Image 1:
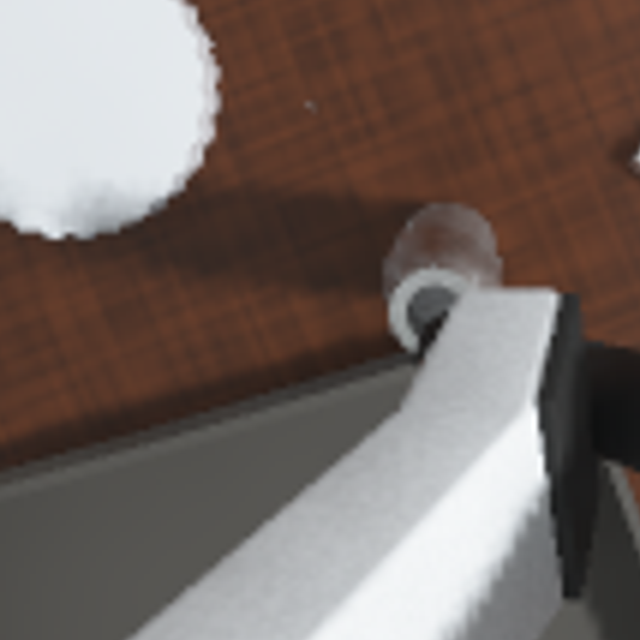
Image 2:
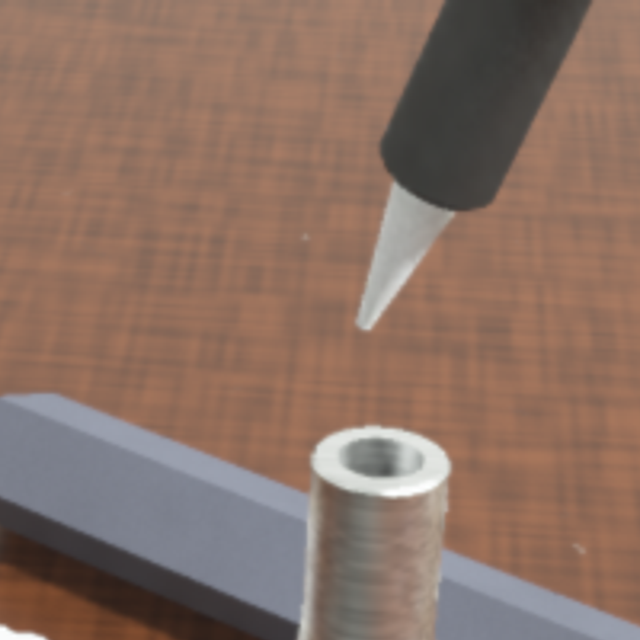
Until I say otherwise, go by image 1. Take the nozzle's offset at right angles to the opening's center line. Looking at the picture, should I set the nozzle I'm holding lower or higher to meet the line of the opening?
higher
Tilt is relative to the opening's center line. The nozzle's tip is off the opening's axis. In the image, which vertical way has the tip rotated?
Down
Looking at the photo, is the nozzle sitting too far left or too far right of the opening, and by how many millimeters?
Too far left, 1.9 mm
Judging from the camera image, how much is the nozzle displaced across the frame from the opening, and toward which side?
1.9 mm toward the left
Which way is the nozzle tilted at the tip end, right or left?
Left
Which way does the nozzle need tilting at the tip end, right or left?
Right
